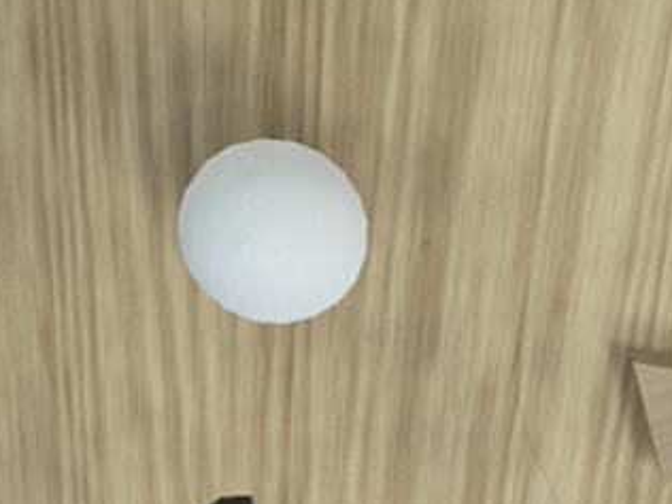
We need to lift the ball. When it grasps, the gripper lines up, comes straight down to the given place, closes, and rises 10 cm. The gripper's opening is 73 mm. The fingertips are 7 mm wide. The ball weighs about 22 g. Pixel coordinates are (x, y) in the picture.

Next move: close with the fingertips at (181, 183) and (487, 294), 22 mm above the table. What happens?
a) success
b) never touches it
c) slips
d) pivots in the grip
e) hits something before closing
a
